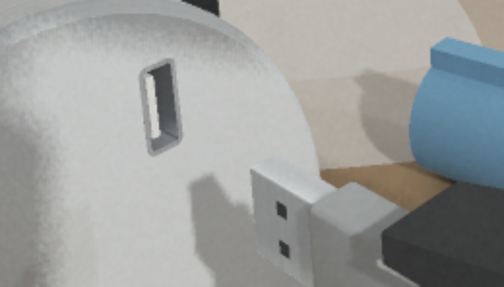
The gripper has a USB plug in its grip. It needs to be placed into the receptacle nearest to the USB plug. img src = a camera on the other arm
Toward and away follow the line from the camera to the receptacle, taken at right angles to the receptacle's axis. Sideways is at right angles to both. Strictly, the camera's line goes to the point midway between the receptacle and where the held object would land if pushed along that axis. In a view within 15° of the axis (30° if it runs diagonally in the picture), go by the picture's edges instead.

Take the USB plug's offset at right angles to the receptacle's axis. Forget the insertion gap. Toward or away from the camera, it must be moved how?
Away from the camera

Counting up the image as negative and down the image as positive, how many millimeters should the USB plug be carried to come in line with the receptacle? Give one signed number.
-4 mm

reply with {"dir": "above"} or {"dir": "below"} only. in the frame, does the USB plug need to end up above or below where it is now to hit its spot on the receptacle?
{"dir": "above"}
